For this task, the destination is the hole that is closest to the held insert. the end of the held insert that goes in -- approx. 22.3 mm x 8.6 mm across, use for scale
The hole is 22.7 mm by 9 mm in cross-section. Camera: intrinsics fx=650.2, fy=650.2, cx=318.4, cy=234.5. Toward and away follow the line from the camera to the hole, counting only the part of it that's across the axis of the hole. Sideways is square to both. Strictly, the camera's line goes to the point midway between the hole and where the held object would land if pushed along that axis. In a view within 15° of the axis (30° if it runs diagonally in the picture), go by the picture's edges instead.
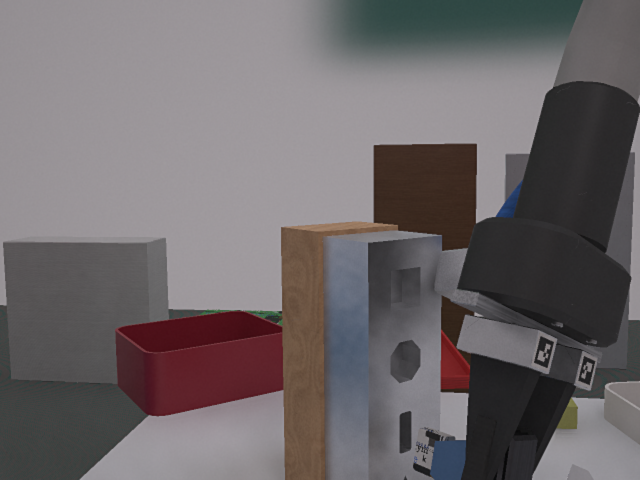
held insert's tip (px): (420,448)
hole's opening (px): (405,432)
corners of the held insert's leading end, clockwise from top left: (418,428), (428,427), (422,468), (412,469)
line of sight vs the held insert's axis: 52°
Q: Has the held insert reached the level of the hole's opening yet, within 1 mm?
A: no
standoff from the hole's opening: 15.0 mm
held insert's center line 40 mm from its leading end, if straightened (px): (481,476)
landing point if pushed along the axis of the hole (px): (400,438)
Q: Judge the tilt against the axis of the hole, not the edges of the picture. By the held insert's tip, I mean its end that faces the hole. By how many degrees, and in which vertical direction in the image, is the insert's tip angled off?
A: 3° down
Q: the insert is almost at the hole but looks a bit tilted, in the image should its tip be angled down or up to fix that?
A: its tip should be angled up.
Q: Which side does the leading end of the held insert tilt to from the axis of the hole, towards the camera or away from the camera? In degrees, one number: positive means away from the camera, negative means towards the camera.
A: -2
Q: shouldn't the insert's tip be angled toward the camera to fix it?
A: no
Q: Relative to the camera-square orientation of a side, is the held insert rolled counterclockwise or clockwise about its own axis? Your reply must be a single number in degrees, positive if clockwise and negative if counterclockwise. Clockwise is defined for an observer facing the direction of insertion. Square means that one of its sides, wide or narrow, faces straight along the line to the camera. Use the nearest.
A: -15
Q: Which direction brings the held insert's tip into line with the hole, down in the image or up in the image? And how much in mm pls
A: up, 4.1 mm
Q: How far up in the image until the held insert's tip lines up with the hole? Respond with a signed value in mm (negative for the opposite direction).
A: +4.1
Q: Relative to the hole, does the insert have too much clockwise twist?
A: Yes.
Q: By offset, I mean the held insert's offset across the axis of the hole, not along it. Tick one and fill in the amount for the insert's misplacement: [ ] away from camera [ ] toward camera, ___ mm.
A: Toward camera, 1.4 mm
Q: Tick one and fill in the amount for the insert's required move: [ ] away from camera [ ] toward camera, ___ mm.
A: Away from camera, 1.4 mm
